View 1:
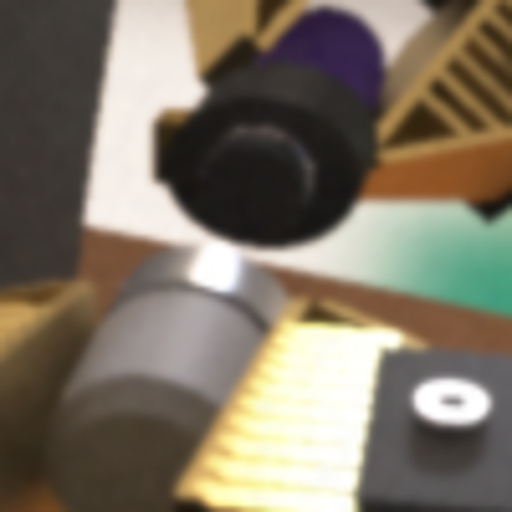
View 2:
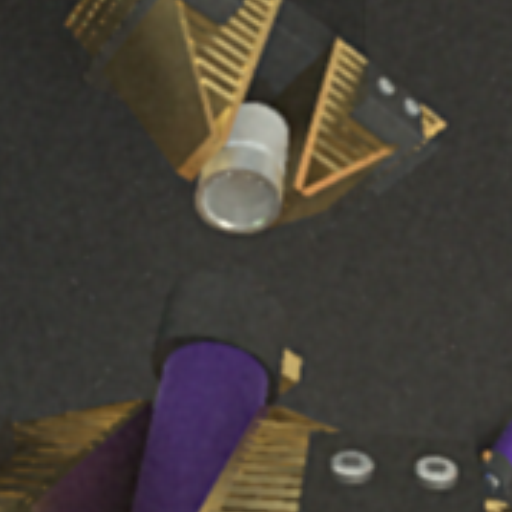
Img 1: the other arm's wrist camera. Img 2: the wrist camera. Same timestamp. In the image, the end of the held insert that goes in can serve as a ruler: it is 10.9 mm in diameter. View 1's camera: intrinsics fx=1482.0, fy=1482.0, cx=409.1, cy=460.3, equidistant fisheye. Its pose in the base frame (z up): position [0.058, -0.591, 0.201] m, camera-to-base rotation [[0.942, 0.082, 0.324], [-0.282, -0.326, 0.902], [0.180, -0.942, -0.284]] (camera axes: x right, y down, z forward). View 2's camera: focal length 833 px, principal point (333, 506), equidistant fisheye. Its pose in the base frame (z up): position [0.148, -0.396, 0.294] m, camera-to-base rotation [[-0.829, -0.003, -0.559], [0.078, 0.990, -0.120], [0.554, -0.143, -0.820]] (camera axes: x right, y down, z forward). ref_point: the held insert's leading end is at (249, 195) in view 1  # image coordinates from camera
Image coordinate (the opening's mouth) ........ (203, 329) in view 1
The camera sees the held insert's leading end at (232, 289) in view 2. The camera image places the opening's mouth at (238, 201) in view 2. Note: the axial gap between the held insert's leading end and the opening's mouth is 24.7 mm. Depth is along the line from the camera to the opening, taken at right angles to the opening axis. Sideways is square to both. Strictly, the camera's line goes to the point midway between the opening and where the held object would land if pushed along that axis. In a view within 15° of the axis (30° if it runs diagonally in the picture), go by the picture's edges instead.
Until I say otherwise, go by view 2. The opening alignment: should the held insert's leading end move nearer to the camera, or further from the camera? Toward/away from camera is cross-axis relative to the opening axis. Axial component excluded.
Further
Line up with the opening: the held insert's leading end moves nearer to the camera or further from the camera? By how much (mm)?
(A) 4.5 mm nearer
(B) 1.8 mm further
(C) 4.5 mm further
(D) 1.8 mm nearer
B
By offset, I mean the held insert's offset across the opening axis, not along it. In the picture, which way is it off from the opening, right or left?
right
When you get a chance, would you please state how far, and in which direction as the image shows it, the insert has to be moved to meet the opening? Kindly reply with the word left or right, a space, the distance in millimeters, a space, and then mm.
left 1.2 mm
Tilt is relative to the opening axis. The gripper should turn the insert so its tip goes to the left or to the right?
So the tip goes to the left.
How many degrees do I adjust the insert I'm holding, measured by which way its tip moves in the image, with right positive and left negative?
-3°
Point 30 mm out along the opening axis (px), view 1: (258, 195)
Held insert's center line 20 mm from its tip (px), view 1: (286, 131)
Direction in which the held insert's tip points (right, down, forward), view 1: [-0.11, 0.51, -0.85]
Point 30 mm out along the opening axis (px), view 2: (221, 319)
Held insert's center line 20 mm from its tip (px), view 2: (214, 383)
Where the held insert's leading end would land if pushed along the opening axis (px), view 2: (245, 195)
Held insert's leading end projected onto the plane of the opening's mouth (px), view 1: (202, 306)
